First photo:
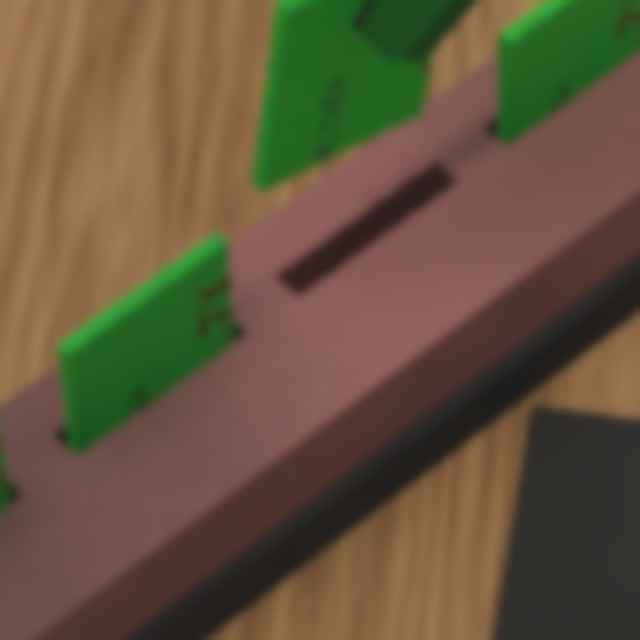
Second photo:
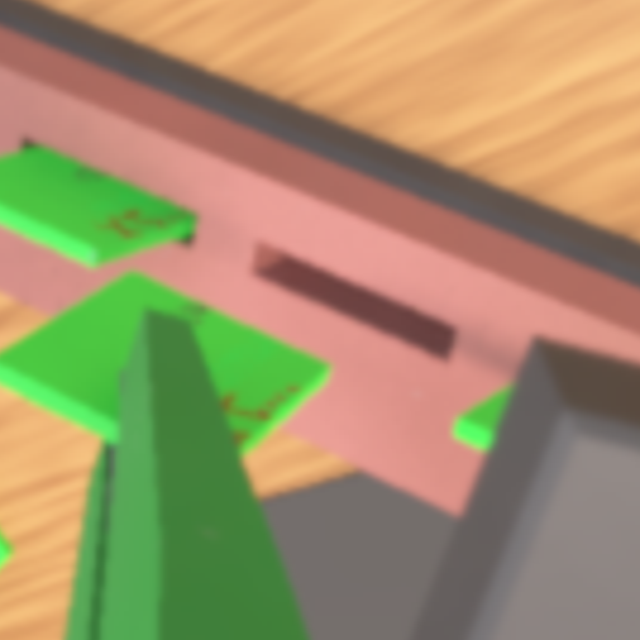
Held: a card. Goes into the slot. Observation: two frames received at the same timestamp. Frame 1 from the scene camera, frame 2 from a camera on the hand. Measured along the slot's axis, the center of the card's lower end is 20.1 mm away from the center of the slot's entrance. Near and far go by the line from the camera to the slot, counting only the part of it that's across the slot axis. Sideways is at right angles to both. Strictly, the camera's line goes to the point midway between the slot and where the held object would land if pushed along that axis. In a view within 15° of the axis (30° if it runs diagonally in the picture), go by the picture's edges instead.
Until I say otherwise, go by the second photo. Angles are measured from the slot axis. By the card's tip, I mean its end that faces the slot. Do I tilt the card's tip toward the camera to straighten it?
Yes.
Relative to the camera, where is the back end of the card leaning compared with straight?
Toward the camera
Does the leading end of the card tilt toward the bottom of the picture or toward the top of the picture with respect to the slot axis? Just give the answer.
Up
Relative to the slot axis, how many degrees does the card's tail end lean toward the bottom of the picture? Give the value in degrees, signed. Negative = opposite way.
6
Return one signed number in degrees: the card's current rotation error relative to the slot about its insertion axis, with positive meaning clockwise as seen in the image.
5
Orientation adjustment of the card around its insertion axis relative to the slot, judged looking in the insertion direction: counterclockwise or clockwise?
counterclockwise
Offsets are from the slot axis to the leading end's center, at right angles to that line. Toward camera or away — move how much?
3.0 mm toward the camera.
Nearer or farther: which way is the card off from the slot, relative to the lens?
Farther
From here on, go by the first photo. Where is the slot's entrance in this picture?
(367, 227)
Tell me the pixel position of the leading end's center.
(337, 149)
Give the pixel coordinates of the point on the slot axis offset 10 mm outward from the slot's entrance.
(366, 179)
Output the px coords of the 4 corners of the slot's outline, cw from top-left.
(275, 274), (435, 160), (458, 180), (297, 296)
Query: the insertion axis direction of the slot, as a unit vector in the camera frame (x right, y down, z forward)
[-0.04, 0.62, 0.78]
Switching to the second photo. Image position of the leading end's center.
(228, 323)
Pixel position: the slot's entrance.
(349, 300)
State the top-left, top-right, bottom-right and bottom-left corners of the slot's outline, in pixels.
(256, 240), (457, 328), (447, 363), (248, 273)
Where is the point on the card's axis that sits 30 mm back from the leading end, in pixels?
(104, 416)
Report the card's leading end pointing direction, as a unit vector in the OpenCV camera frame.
[0.41, -0.21, 0.89]
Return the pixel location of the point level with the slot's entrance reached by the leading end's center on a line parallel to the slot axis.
(317, 284)
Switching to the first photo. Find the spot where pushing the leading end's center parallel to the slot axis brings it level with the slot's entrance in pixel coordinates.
(340, 245)
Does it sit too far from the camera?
No.
